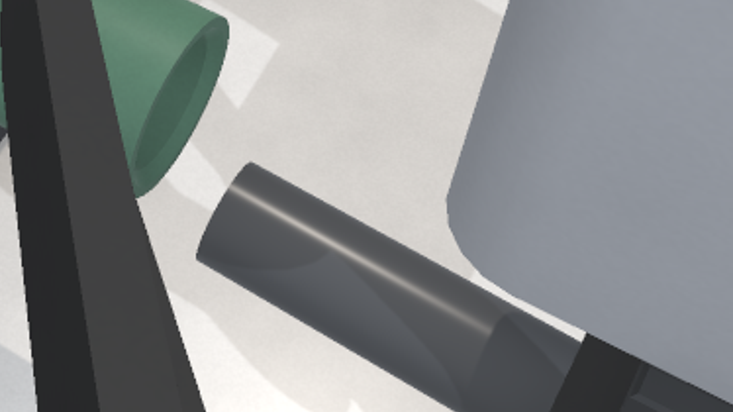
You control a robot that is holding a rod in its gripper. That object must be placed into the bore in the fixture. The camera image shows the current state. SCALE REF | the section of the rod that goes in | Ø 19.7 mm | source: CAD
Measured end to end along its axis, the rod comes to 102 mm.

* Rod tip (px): (224,211)
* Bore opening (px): (179,107)
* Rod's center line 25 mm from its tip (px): (357,286)
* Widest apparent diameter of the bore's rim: 153 px
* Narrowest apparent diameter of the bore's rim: 37 px
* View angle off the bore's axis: 76 deg
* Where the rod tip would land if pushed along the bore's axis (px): (175,185)
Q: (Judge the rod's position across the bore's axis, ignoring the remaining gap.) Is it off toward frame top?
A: No
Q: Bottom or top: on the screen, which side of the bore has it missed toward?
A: bottom
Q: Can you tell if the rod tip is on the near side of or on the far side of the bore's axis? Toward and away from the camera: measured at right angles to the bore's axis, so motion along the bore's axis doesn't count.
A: Far side
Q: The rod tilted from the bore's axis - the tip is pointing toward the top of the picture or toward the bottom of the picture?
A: Up
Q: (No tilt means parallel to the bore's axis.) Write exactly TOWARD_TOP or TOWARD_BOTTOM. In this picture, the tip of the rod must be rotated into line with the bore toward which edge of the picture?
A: TOWARD_BOTTOM
